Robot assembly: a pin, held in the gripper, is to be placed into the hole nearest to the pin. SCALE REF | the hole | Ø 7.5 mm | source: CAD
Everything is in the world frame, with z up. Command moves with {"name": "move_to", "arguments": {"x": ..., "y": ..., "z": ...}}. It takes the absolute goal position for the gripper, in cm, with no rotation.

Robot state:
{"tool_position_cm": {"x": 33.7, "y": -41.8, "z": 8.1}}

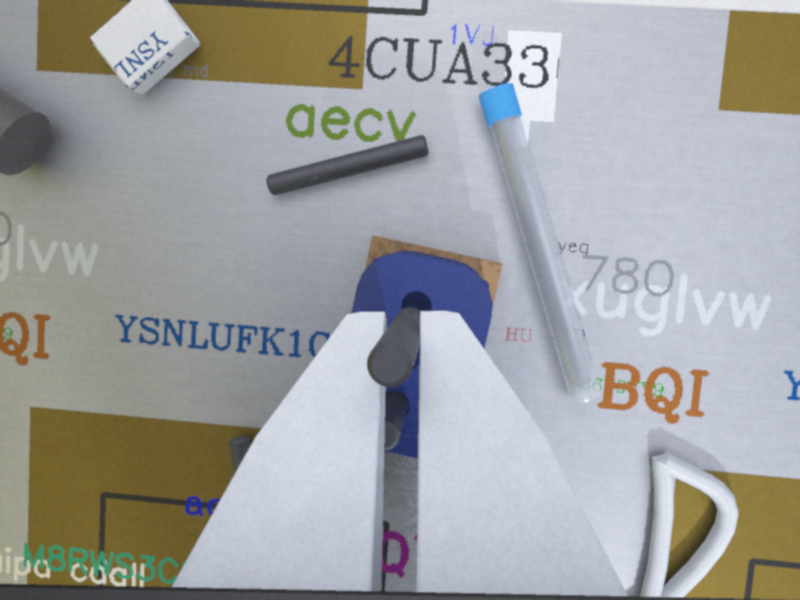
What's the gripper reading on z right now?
8.1 cm
